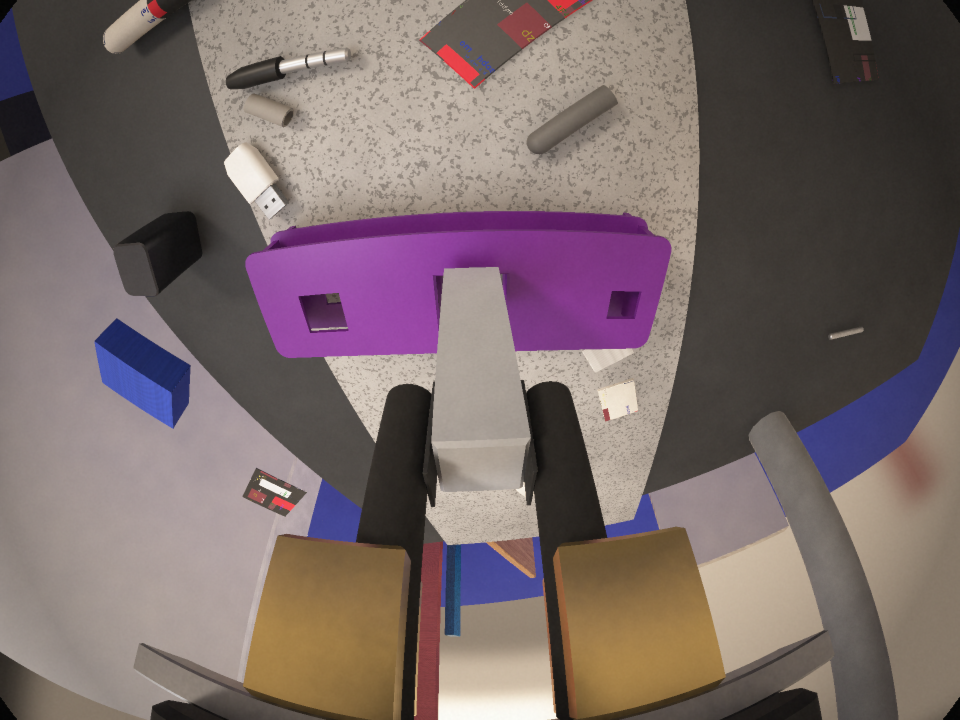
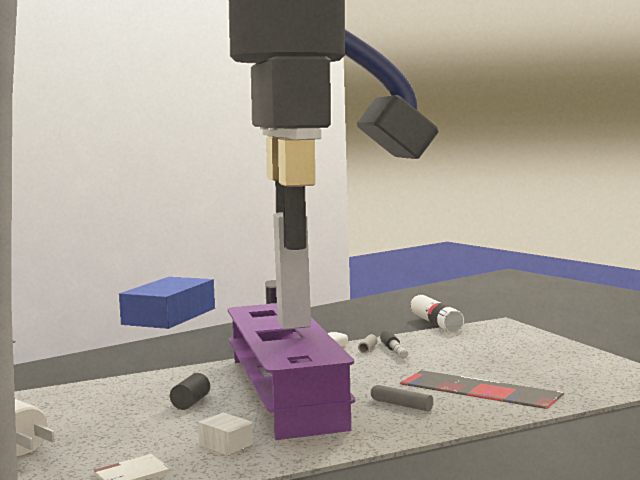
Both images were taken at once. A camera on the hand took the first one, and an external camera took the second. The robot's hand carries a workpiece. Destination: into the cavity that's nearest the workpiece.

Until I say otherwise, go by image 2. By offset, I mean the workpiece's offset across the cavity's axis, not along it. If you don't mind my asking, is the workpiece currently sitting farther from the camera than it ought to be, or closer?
farther

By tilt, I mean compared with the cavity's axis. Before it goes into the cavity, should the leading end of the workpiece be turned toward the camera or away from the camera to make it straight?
toward

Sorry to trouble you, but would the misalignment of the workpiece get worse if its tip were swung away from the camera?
Yes

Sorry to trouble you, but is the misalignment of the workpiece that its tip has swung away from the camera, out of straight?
Yes

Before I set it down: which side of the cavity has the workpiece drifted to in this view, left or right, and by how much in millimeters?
Right, 9.6 millimeters

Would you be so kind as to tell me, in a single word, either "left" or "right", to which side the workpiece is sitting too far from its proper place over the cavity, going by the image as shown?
right
